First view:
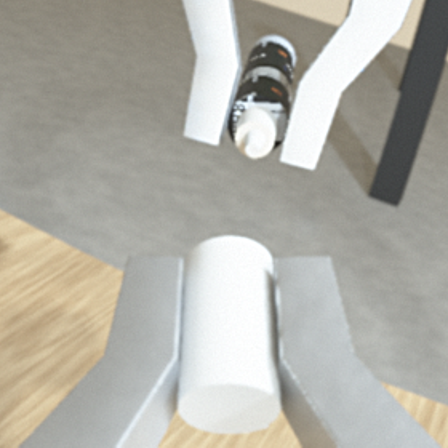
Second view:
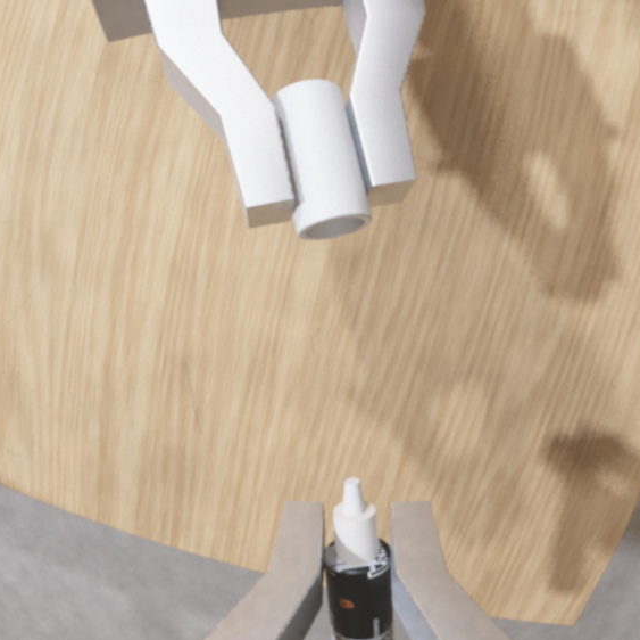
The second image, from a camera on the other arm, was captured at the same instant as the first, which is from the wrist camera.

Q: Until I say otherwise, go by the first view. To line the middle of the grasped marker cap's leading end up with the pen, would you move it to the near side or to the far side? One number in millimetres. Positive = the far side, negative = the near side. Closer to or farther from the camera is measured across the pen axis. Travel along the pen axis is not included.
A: -2.9
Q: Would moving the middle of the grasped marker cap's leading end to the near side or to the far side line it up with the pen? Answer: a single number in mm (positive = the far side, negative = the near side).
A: -2.9
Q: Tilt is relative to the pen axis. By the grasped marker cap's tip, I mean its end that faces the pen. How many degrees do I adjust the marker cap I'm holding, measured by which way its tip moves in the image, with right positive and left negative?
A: 9.1°
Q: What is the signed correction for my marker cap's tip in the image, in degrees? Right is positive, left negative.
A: 9.1°
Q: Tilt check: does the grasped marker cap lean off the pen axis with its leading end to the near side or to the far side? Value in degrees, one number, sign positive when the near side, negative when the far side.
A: 19.5
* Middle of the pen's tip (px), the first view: [252, 149]
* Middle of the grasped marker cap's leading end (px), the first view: [228, 265]
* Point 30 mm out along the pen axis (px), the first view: [242, 194]
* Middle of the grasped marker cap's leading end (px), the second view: [335, 228]
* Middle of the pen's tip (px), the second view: [352, 481]
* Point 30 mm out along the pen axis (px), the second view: [344, 361]
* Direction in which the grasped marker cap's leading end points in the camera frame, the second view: [0.22, 0.97, -0.10]
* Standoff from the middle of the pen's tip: 58.9 mm
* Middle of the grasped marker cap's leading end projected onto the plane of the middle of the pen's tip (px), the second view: [350, 475]
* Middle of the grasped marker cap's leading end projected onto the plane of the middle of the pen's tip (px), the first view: [251, 160]
